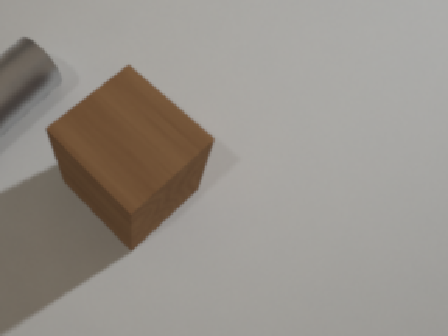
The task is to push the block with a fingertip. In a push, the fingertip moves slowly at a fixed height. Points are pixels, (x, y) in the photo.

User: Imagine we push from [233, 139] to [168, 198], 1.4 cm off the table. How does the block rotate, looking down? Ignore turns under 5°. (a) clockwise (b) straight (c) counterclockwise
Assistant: a
